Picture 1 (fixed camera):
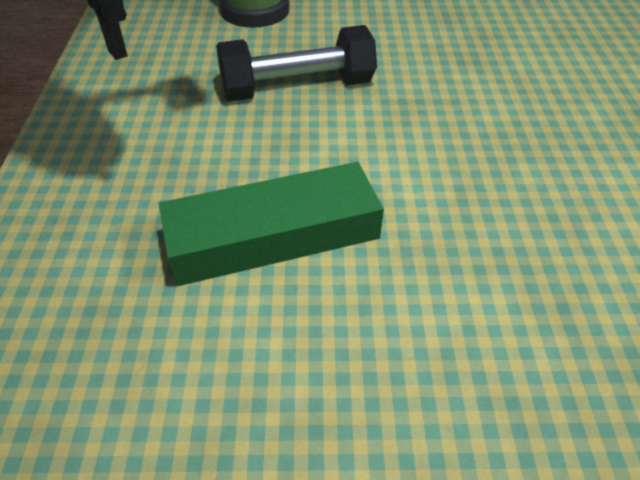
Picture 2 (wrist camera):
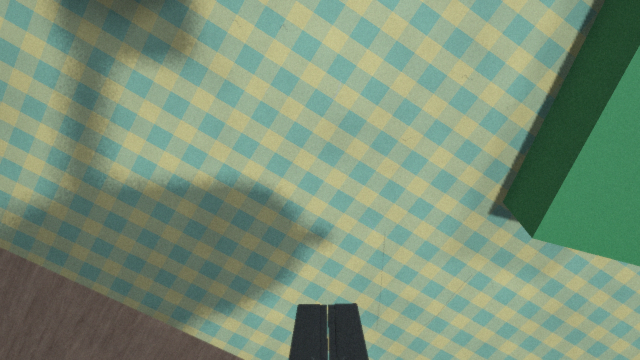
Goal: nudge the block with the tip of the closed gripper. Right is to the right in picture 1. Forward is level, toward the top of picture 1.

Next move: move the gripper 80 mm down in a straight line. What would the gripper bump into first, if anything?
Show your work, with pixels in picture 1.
Path of the gripper's tip: [118, 53] to [141, 133]
Height above the table: 114 mm to 34 mm
Nothing is in the way.
Answer: Nothing
